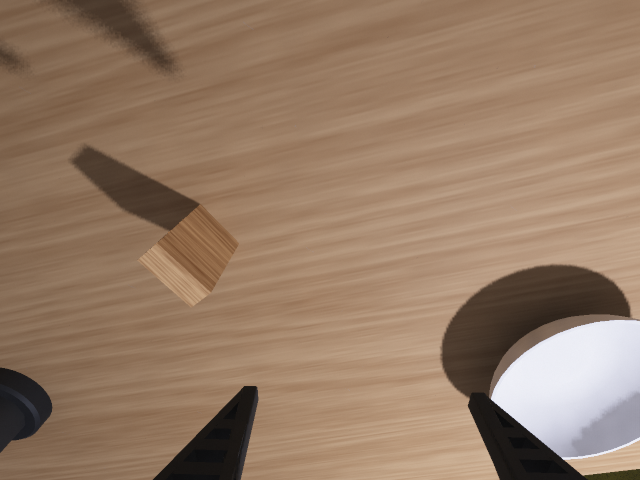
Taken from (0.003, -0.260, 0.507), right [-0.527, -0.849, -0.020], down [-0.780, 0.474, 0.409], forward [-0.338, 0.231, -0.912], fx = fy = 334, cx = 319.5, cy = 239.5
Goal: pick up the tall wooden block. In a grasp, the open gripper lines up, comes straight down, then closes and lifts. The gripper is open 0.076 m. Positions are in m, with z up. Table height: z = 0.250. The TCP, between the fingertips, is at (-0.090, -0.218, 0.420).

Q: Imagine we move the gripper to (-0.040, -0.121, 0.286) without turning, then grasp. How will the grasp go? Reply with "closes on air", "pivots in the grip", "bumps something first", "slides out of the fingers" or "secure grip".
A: secure grip

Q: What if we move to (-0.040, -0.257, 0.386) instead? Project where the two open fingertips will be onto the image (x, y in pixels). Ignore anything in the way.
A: (279, 199) and (481, 203)

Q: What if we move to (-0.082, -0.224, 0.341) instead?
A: (284, 265) and (419, 268)

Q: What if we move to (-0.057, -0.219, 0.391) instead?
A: (226, 283) and (413, 288)
